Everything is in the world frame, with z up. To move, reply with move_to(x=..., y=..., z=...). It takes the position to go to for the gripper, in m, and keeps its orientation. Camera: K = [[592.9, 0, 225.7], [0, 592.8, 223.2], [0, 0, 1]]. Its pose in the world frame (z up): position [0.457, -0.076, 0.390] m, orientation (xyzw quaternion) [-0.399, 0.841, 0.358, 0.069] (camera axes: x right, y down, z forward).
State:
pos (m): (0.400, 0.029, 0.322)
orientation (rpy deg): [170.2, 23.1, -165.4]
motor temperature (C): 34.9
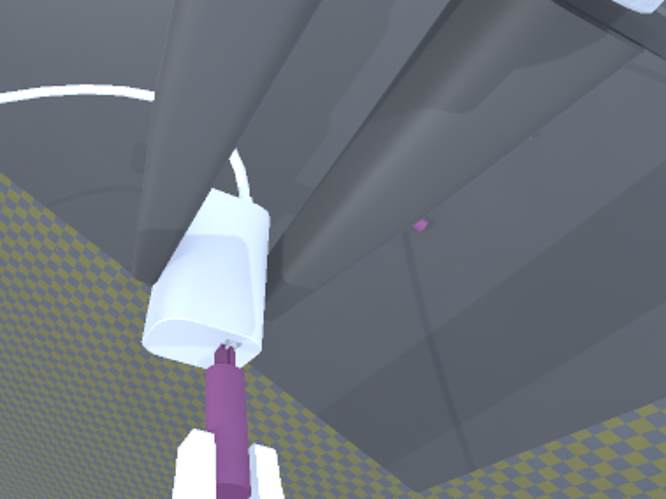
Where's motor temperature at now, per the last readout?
34.9 C
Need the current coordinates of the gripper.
(0.400, 0.029, 0.322)
